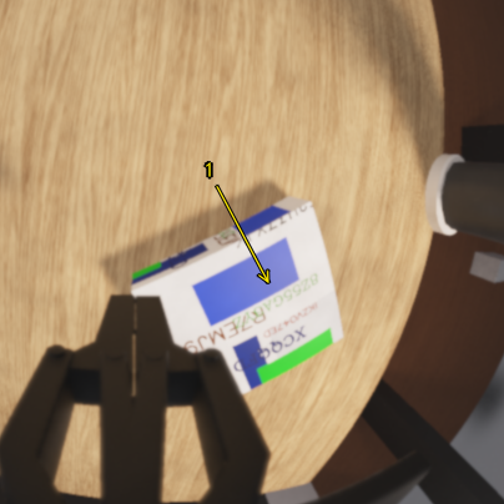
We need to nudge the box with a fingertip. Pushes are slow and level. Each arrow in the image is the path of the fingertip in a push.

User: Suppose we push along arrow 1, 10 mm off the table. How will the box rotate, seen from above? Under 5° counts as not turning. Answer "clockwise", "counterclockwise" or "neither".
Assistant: clockwise

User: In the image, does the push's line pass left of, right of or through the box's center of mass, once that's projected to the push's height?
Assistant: Right of it

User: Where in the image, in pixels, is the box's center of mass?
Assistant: [248, 312]

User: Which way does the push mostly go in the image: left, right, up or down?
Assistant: down

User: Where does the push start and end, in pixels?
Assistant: From [216, 186] to [267, 281]
